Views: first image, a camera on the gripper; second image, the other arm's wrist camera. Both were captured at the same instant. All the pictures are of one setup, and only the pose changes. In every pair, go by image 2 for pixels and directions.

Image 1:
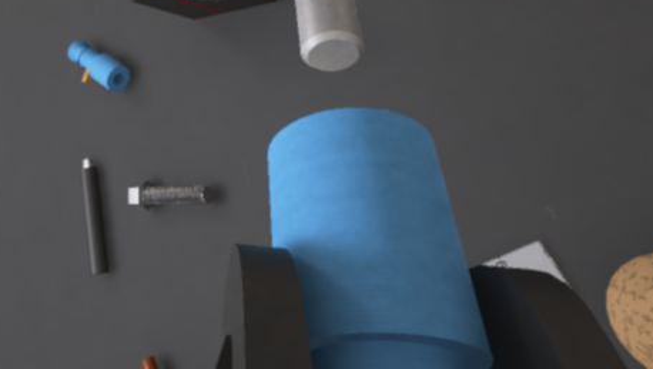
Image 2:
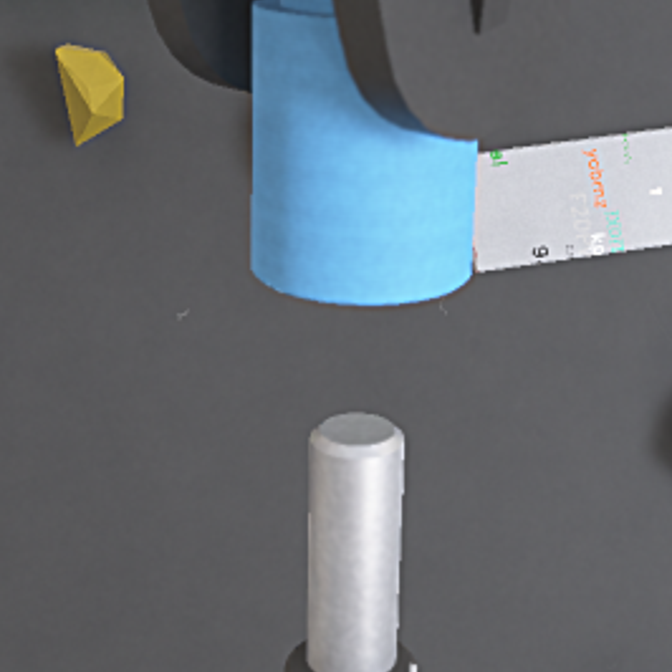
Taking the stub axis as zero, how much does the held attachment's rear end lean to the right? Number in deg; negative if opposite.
0
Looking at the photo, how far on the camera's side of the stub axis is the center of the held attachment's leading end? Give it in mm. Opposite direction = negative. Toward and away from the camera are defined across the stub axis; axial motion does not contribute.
0.0
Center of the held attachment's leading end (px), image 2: (361, 269)
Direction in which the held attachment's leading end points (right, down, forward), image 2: [-0.04, 0.97, 0.26]
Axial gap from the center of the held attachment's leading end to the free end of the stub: 15.0 mm

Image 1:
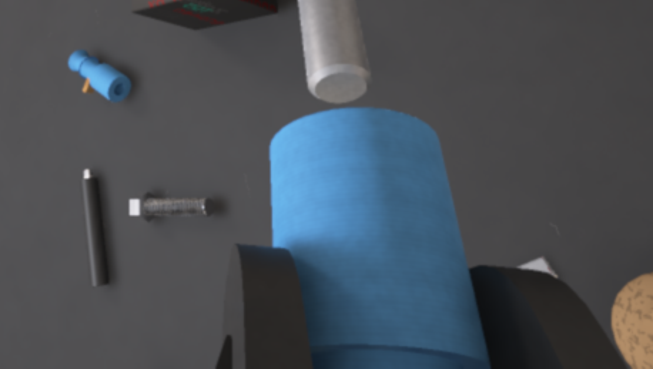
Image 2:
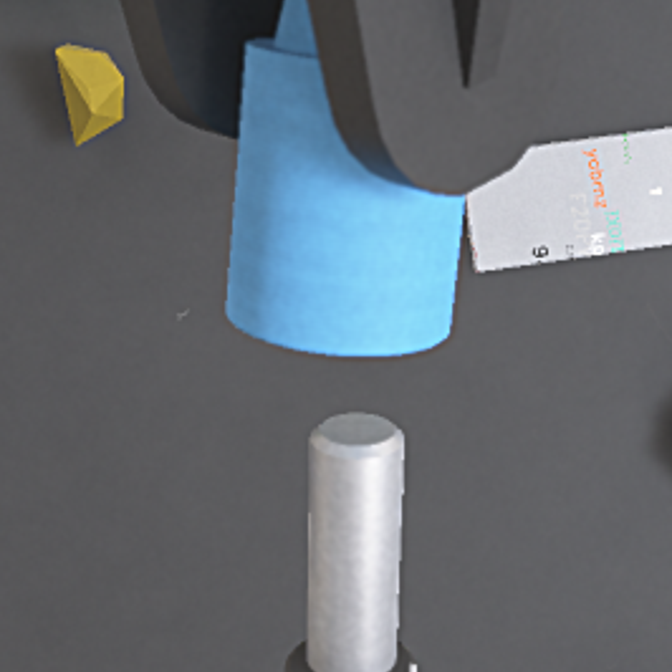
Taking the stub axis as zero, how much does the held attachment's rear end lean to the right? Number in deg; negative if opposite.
4
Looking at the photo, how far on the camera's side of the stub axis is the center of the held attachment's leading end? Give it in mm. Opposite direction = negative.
3.2
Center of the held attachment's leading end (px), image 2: (338, 320)
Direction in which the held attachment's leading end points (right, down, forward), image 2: [-0.11, 0.98, 0.19]
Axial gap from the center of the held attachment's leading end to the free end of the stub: 11.5 mm

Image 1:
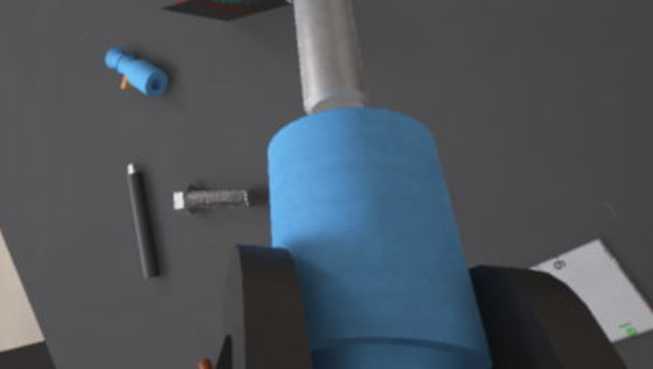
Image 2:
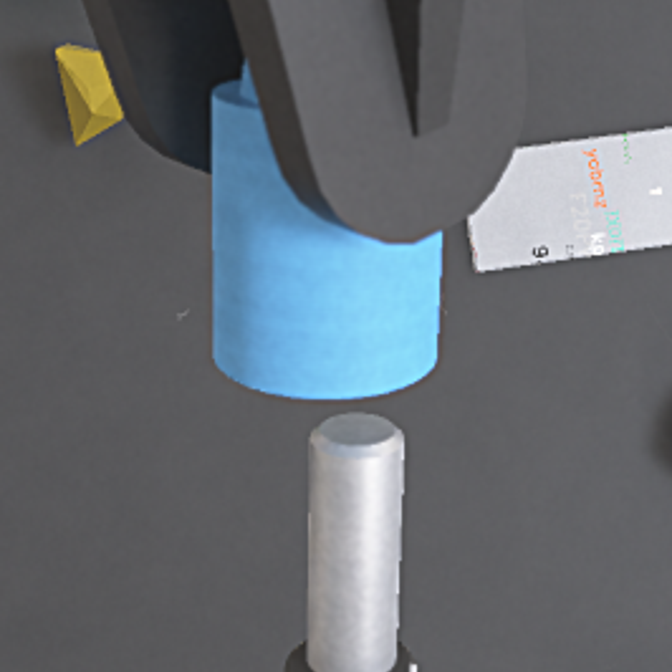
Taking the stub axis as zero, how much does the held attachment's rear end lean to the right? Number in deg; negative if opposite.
0
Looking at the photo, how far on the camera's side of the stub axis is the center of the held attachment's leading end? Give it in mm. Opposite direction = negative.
3.0
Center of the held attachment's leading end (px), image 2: (325, 355)
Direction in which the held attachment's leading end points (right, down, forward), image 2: [-0.04, 0.97, 0.26]
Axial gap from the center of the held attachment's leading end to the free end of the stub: 8.2 mm

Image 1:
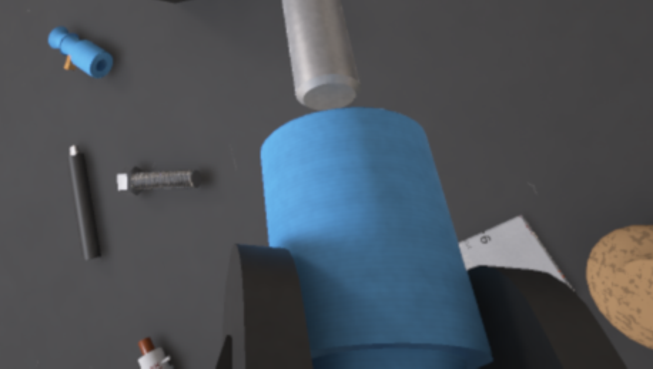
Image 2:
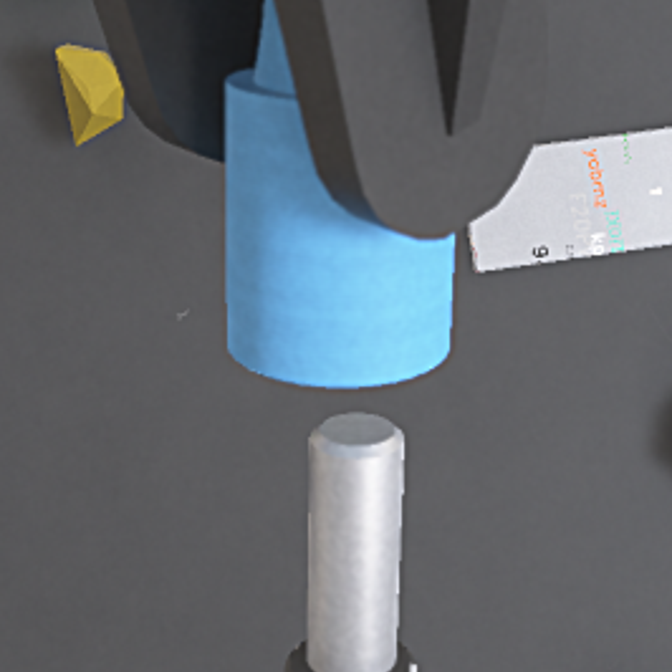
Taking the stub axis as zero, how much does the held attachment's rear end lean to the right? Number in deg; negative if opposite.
0
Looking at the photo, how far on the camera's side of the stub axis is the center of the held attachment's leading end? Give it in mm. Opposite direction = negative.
2.9
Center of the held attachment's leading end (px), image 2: (338, 344)
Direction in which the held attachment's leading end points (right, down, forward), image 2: [-0.04, 0.97, 0.26]
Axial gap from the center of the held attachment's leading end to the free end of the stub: 9.2 mm

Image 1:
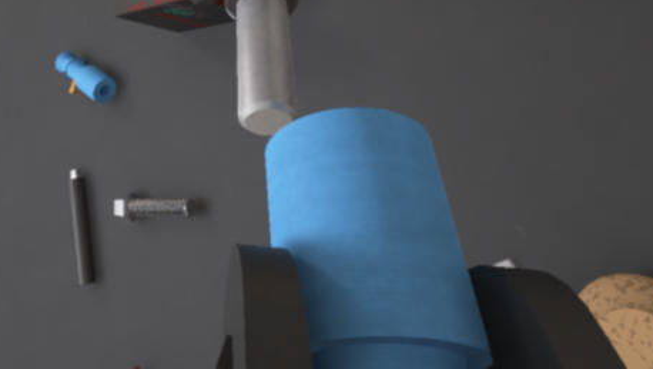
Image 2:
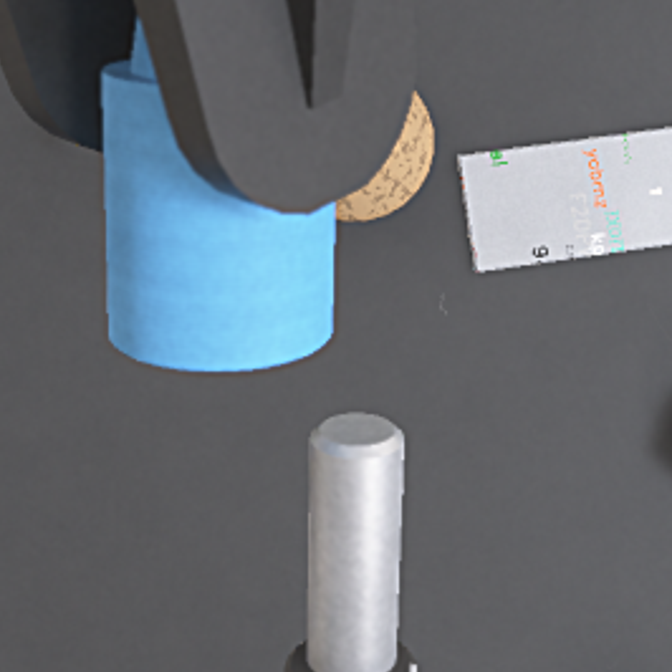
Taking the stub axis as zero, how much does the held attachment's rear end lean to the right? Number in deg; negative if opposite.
0
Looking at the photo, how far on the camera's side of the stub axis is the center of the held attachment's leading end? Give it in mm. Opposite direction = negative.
0.6
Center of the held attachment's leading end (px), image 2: (222, 332)
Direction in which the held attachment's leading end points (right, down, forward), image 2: [-0.04, 0.97, 0.24]
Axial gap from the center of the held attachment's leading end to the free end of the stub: 9.5 mm

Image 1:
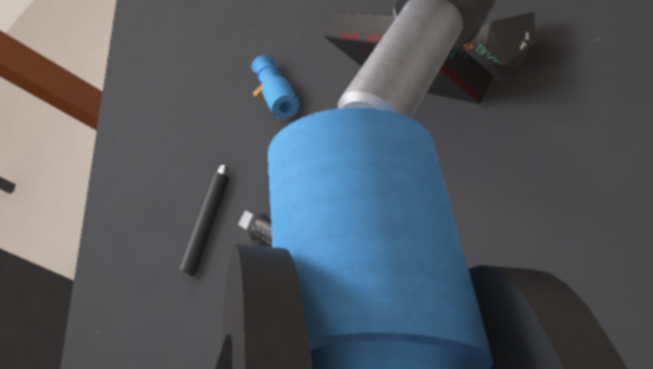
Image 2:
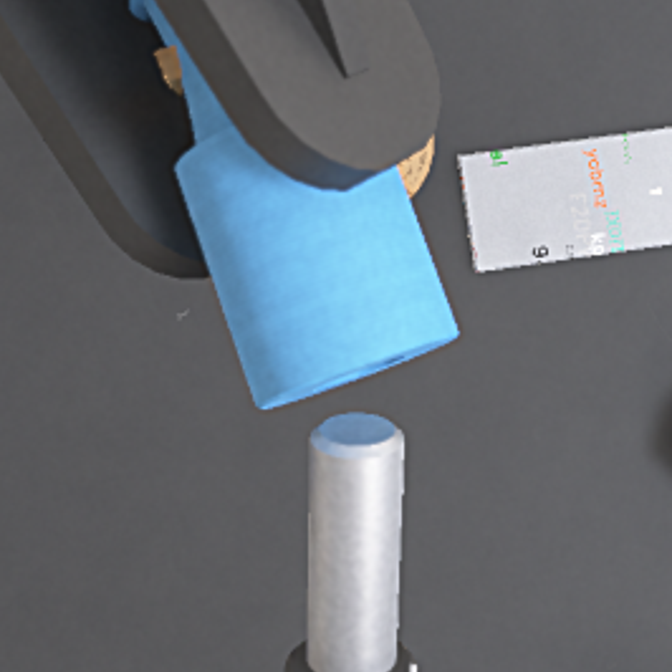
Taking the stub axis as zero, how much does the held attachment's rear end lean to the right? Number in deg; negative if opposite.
-21
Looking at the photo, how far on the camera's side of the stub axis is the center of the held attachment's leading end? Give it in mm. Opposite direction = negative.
0.0
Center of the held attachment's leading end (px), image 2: (359, 373)
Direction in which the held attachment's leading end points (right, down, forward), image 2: [0.35, 0.92, -0.16]
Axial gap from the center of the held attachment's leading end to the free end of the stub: 5.4 mm
